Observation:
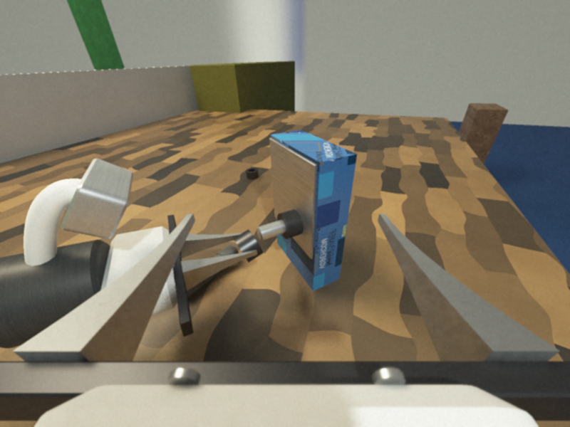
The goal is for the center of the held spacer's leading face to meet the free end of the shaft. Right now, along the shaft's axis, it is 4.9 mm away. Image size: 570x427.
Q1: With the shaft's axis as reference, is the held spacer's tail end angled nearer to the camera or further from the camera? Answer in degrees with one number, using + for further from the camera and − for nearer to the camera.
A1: 8

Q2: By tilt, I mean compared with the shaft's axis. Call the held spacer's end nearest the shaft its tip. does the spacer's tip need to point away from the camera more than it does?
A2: yes
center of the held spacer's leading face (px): [255, 241]
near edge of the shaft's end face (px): [260, 233]
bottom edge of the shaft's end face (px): [260, 239]
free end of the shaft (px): [258, 234]
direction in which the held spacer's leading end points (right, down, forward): [0.82, -0.51, 0.24]

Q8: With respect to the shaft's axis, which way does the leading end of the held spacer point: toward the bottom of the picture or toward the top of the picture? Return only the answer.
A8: up
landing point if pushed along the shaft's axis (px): [260, 239]
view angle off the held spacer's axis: 86°
